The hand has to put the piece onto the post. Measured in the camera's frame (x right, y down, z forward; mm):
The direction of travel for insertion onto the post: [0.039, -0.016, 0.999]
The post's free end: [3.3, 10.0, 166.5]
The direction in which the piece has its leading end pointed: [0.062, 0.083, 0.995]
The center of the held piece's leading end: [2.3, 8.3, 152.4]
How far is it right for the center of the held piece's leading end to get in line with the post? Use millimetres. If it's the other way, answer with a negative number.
0
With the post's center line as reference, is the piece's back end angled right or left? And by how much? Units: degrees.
Left, 1 deg
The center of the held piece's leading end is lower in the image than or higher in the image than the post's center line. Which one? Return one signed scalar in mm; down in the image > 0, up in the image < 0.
-2
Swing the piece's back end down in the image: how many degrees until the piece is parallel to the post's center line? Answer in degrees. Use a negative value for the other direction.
6
